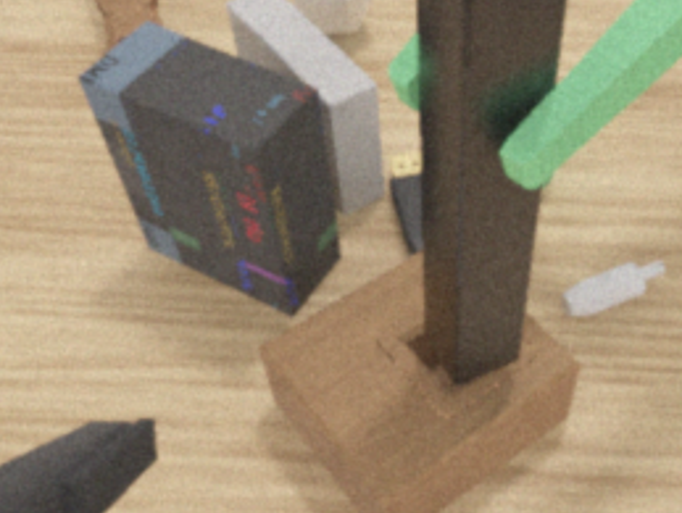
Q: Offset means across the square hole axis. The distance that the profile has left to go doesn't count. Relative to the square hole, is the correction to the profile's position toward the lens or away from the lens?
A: Away from the lens
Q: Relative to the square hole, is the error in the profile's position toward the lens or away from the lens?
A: Toward the lens
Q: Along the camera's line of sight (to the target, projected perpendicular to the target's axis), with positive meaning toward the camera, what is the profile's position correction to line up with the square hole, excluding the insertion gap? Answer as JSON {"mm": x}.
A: {"mm": -4.1}
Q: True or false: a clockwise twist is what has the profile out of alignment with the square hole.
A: True
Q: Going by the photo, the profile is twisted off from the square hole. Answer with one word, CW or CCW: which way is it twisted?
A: CW
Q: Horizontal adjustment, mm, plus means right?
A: -4.3 mm
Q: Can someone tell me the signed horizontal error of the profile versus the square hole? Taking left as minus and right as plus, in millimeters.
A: +4.3 mm
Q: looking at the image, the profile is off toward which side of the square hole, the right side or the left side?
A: the right side
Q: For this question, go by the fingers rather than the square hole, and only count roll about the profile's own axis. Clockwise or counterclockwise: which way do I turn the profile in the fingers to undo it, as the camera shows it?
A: counterclockwise
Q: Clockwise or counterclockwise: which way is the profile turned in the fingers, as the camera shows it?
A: clockwise
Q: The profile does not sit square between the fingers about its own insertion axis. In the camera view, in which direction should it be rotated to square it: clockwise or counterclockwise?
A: Counterclockwise
